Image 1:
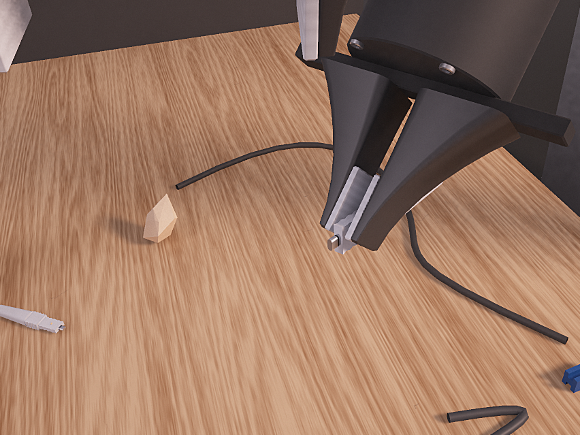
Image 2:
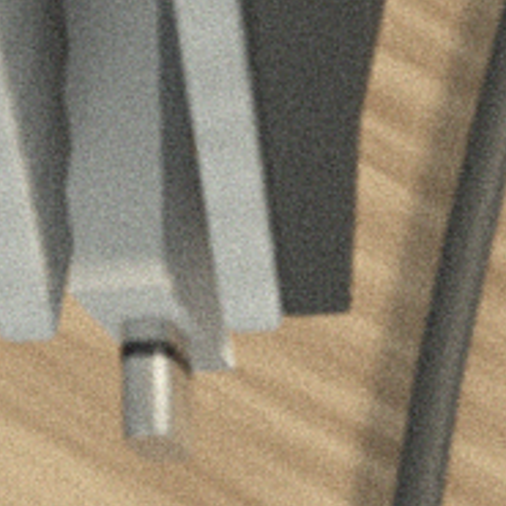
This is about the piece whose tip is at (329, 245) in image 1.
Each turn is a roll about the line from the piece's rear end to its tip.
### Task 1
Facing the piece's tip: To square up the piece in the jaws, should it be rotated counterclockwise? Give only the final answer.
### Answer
No

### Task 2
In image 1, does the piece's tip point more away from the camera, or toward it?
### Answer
Toward
